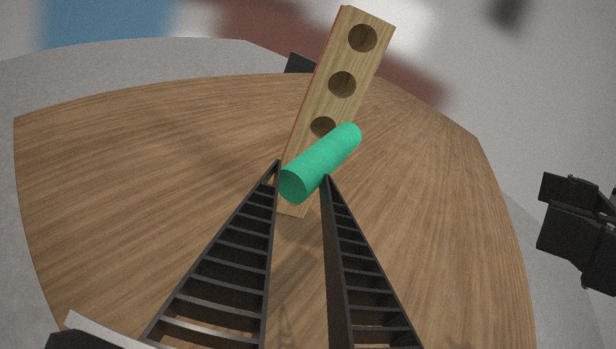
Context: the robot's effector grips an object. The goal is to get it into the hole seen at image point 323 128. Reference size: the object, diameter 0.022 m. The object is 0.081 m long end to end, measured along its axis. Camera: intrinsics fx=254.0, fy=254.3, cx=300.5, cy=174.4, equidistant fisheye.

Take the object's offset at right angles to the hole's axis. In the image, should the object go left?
Yes
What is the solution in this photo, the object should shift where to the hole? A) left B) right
A
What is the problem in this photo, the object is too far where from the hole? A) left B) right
B
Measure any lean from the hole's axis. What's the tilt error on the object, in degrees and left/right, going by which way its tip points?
31° right
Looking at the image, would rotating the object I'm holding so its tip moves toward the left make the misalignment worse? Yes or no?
No
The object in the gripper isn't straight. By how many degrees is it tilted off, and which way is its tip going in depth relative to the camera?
13°, tip away from the camera
